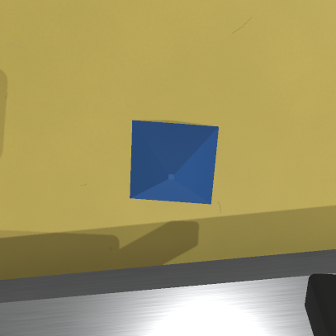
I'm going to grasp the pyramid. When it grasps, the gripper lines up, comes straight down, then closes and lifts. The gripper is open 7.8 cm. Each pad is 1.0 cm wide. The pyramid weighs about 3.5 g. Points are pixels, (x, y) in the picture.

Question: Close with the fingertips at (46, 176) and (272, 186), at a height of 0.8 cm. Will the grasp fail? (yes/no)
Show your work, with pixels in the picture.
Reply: Way in: clear.
The fingers overlap it by 0.4 cm from their tips.
They meet a corner or a slope.
That's too steep for friction to hold.
Answer: yes
